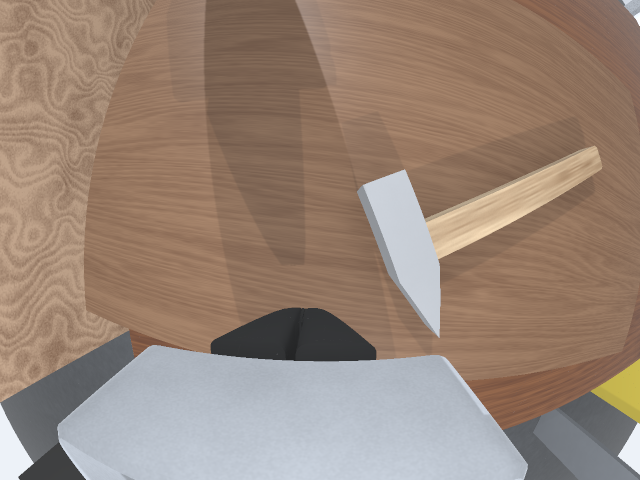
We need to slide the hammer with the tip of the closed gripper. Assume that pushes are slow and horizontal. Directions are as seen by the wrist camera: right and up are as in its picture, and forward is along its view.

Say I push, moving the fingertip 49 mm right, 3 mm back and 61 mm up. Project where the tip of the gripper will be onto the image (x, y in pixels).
(395, 208)

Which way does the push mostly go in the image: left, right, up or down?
up

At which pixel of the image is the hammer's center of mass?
(425, 236)

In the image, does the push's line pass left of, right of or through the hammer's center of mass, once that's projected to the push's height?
Left of it

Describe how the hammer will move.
It slides, and turns clockwise by about 20° (seen from above).

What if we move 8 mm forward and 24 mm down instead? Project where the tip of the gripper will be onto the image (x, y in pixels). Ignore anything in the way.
(306, 351)
